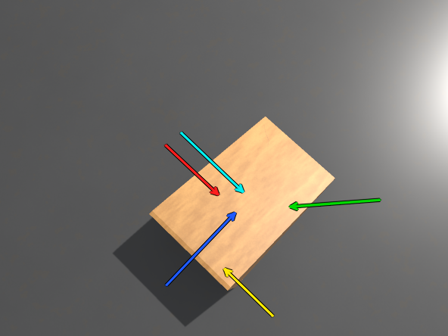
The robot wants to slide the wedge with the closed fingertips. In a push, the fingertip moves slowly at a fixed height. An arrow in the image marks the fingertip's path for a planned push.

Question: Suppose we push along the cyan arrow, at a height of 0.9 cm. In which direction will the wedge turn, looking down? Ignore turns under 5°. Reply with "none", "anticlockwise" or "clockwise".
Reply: clockwise
